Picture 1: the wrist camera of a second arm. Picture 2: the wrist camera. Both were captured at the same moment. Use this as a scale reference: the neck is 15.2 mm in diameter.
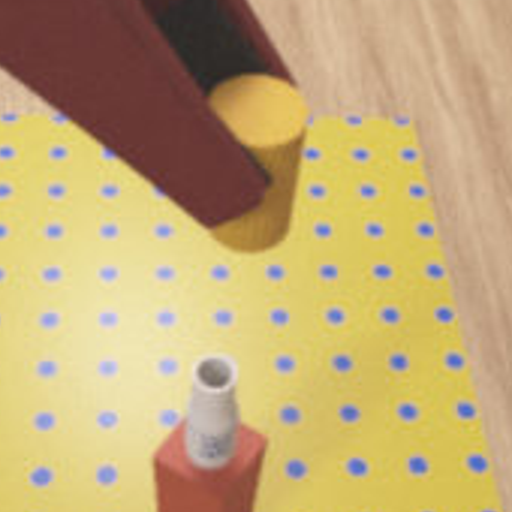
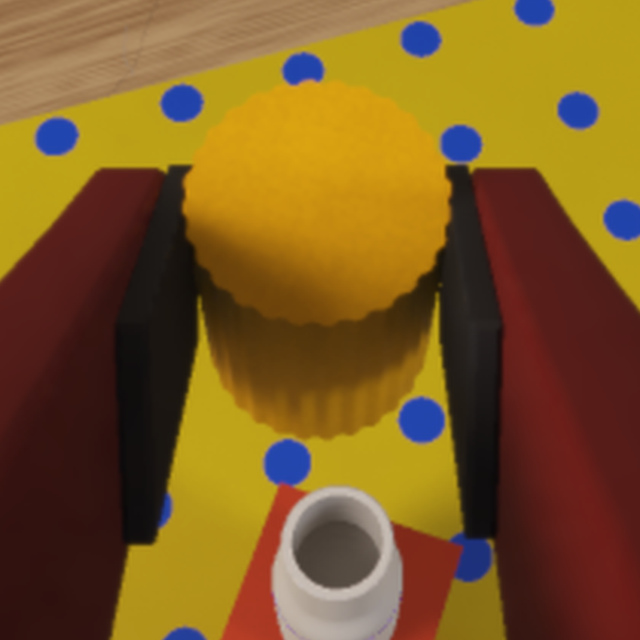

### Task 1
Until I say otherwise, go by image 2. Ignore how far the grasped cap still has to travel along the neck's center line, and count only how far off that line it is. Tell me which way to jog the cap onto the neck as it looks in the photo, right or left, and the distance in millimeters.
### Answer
Right, 1.9 millimeters
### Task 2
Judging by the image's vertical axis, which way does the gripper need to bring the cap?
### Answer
Down
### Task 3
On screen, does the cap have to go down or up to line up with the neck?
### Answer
Down
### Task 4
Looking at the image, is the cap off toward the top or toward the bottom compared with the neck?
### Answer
It's off toward the top of the image.
